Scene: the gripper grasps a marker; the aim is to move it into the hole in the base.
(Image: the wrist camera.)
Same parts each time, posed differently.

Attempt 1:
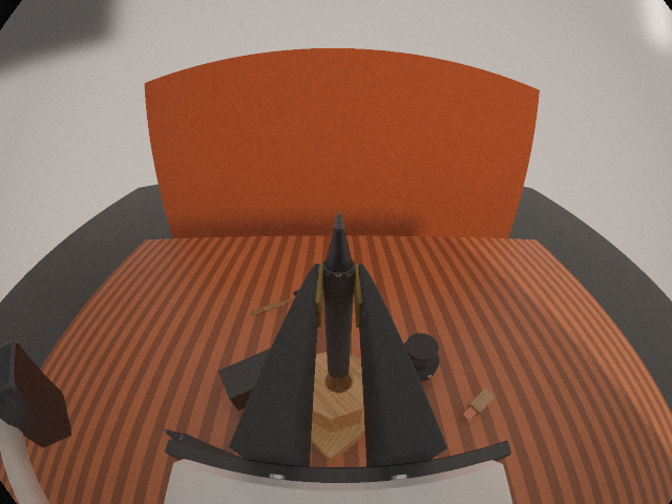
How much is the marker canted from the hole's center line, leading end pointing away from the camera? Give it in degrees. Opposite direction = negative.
0.0
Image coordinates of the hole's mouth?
(338,380)

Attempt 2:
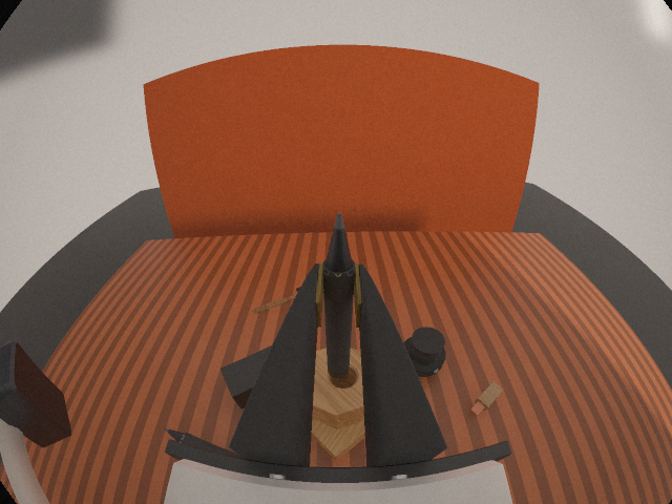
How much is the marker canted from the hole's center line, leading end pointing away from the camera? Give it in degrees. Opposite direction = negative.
-0.1
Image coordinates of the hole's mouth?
(343,375)

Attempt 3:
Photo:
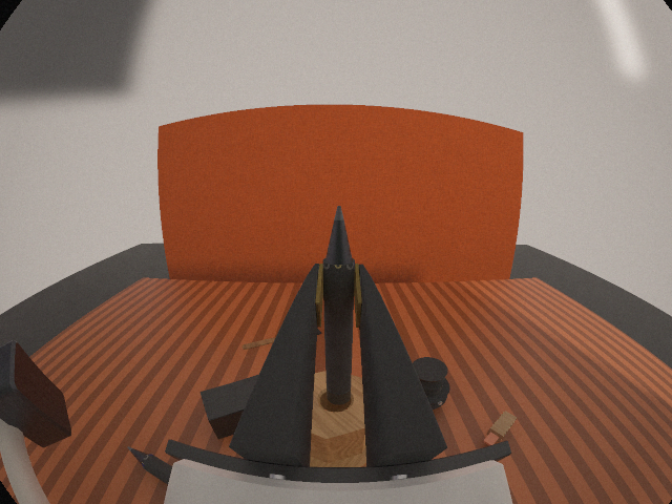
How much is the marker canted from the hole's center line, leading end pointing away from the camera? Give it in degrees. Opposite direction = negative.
-0.3
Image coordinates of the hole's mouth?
(335,398)
